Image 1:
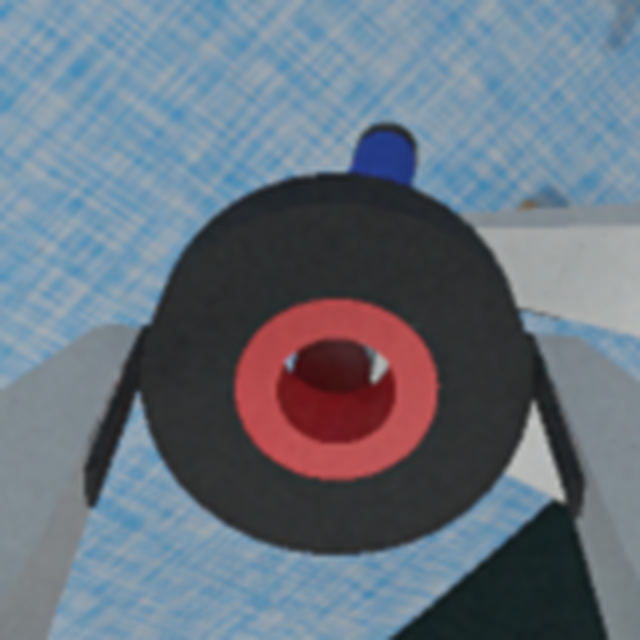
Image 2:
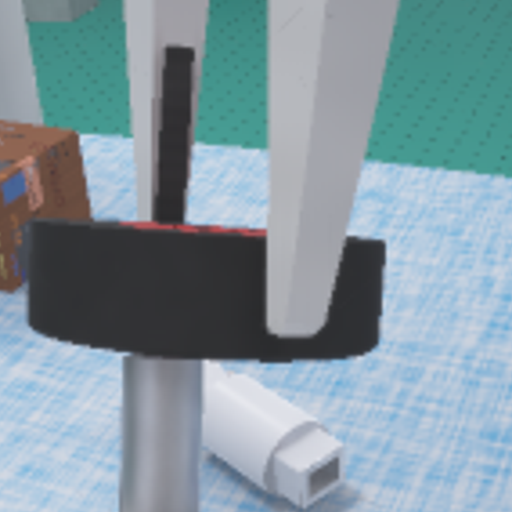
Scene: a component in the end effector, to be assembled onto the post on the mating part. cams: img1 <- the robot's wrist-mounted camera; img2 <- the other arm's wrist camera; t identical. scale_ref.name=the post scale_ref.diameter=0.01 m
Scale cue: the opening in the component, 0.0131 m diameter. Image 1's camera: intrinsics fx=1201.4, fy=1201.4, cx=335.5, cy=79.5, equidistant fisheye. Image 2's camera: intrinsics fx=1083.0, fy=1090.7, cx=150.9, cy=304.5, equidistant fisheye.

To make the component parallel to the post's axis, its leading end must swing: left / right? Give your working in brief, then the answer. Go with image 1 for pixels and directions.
Leading end at (337, 344)
10 mm back along its center line: (336, 380)
If it were straight, that would be at (328, 380)
The difference has a component of 8.2 px right
At about 9.06 px/mm, that's 8.2 / 9.06 = 0.9 mm
Its rear end leans asin(0.9 / 10) = 5° that way, so its leading end points left
Final answer: right
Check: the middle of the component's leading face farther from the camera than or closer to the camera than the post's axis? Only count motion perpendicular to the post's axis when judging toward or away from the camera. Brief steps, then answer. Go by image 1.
Image 1: leading end at (337, 344), post at (332, 369)
Image 2: leading end at (202, 335), post at (163, 357)
Let g be the gap along the axis, d the offset away from image 1's camera, and s the offset to the right in image 1
s ≈ -0.2 mm
In image 1 it looks -3.0 mm out along the axis: 0.43 g + 0.9 d = -3.0
In image 2 it looks 2.8 mm out along the axis: 1.0 g - 0.06 s = 2.8
Solving: g = 2.8 mm, d = -4.7 mm
Final answer: closer
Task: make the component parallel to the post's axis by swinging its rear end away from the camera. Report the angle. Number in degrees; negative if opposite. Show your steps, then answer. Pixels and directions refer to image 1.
Leading end at (337, 344)
10 mm back along its center line: (336, 380)
If it were straight, that would be at (328, 380)
The difference has a component of 1.7 px closer to the camera
At about 8.05 px/mm, that's 1.7 / 8.05 = 0.2 mm
Its rear end leans asin(0.2 / 10) = 1° that way, so its leading end points farther from the camera
Final answer: 1
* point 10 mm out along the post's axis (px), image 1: (323, 405)
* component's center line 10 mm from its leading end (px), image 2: (207, 253)
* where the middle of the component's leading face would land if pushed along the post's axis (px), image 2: (201, 358)
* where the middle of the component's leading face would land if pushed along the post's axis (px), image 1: (340, 335)
